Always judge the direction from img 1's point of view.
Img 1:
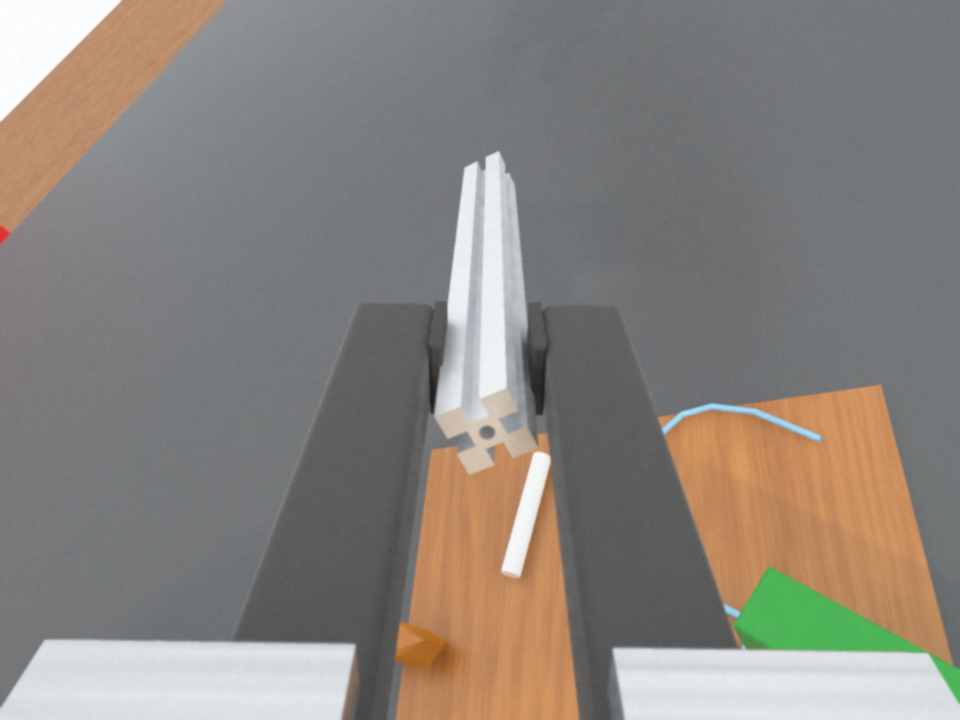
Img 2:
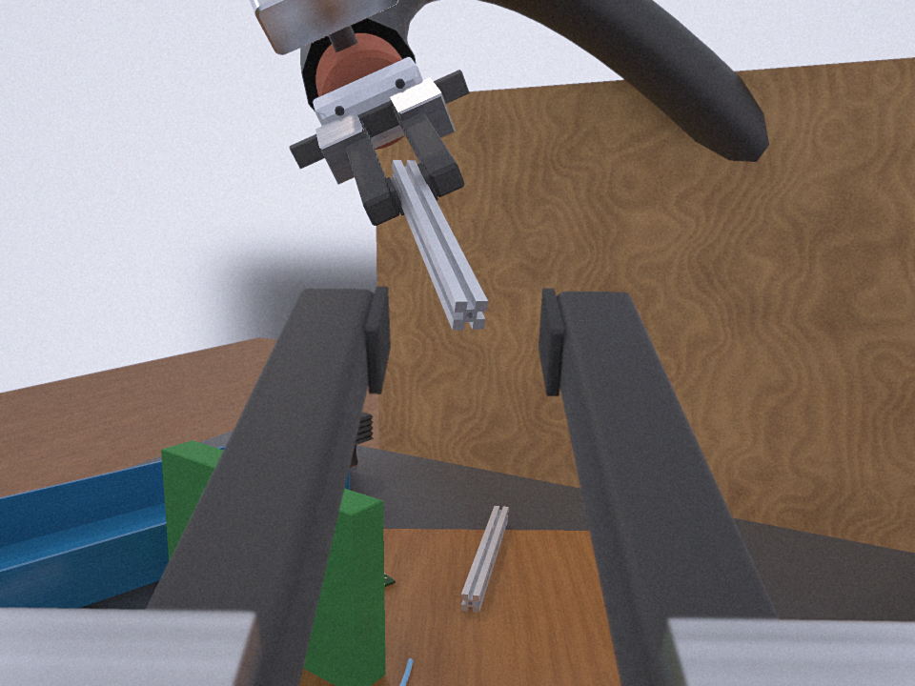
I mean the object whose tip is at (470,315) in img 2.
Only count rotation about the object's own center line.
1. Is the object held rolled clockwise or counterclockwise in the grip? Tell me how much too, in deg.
counterclockwise, 26 degrees
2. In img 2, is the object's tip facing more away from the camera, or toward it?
toward
